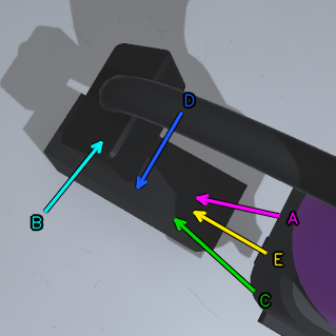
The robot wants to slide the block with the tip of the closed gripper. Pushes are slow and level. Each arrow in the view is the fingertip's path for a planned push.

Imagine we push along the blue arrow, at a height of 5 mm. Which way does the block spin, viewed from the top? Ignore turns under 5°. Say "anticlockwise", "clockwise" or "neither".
neither
